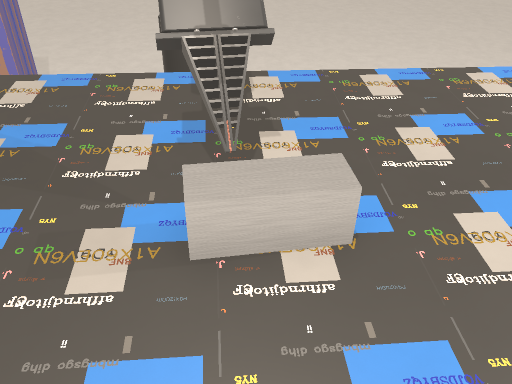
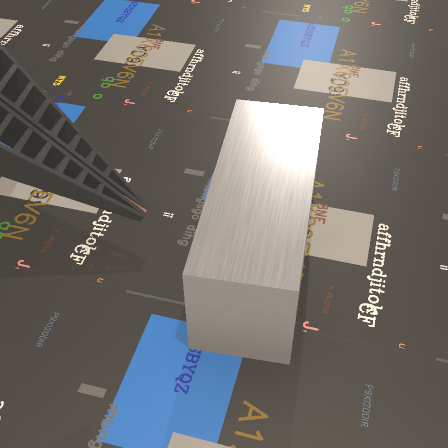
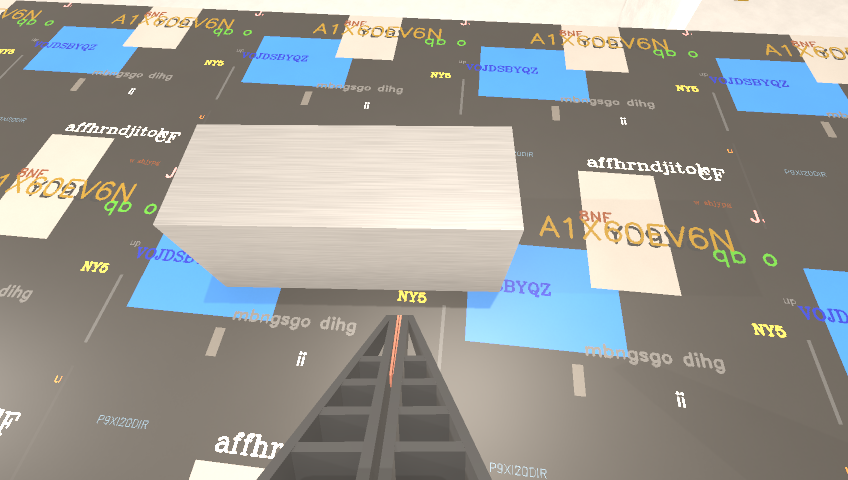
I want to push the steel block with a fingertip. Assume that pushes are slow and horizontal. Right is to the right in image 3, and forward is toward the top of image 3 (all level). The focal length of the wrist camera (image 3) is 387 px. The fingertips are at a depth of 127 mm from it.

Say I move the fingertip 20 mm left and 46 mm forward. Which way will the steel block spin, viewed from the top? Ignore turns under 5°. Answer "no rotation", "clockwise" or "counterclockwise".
no rotation
